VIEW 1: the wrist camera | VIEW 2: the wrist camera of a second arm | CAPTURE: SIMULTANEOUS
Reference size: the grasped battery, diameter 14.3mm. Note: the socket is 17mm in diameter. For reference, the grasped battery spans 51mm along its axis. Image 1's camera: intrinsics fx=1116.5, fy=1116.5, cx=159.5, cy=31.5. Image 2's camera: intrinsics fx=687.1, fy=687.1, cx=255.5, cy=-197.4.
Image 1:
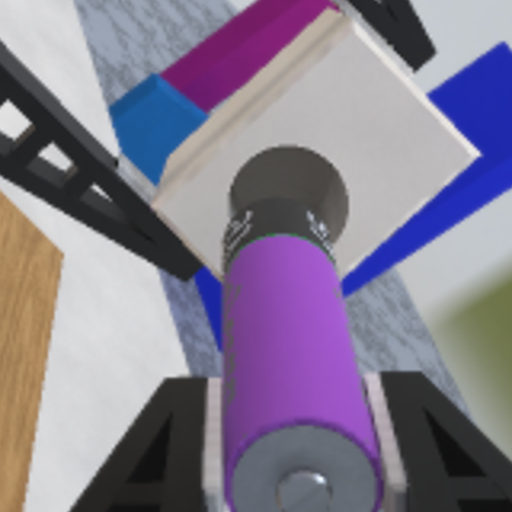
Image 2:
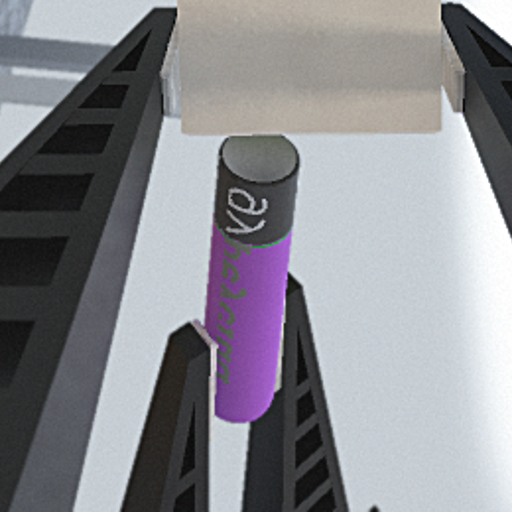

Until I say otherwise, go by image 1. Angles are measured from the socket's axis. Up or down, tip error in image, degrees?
Up 11°

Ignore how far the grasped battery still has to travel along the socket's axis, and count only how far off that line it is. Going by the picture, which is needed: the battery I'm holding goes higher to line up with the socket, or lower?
higher

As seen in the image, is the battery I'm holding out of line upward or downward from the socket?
downward

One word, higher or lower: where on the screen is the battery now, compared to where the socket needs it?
lower

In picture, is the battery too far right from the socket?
No

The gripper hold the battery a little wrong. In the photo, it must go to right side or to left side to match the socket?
Right side
